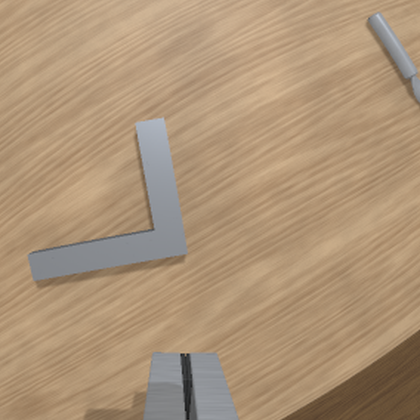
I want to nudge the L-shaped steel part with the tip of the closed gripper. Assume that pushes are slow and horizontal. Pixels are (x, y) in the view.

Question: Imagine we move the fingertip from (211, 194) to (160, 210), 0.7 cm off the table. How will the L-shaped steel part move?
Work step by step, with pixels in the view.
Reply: In the view, it goes mostly left.
The center of mass is at (127, 221).
The push's line passes through the center of mass.
Pushing left, through the center of mass, slides it with almost no turn.
Answer: It slides along with almost no turn.
